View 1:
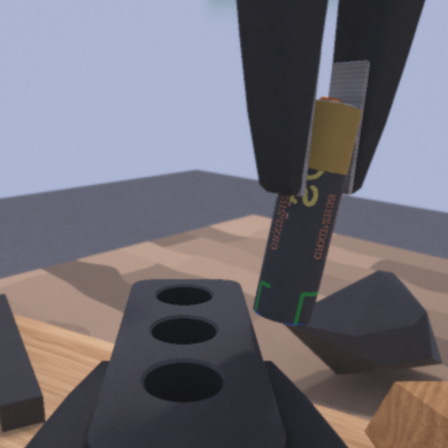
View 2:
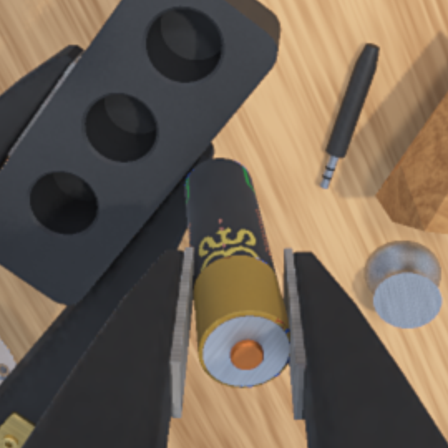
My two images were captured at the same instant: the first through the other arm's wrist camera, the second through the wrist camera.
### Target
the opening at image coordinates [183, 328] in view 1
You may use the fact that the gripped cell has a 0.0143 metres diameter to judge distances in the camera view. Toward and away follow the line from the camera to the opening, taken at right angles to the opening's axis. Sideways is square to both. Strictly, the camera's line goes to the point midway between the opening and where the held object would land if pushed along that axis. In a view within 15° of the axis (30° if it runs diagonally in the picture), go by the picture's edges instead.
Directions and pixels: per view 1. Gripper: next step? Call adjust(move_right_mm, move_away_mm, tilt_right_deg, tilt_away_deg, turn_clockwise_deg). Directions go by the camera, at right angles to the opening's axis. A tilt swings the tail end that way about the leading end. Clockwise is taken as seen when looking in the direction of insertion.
adjust(-23.2, -5.8, -10, -6, 0)
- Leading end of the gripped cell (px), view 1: (281, 315)
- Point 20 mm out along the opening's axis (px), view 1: (183, 247)
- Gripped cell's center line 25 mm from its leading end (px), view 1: (304, 214)
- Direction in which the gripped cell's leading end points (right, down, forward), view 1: [-0.18, 0.96, 0.21]
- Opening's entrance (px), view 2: (119, 130)
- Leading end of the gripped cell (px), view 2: (218, 187)
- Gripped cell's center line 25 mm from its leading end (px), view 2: (230, 255)
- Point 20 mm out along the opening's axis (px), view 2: (94, 171)
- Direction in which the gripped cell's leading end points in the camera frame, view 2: [-0.08, -0.37, 0.93]
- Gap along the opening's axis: 1.8 mm
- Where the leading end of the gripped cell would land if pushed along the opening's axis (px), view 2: (219, 183)
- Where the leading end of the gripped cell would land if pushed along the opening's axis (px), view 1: (281, 322)
